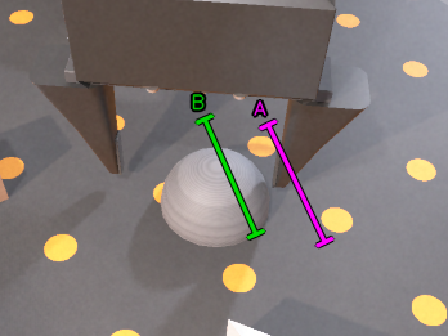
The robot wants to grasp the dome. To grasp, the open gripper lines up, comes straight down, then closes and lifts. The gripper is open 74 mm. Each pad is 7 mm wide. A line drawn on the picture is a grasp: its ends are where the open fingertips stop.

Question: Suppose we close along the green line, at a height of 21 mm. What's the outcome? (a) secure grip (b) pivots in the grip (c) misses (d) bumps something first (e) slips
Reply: e
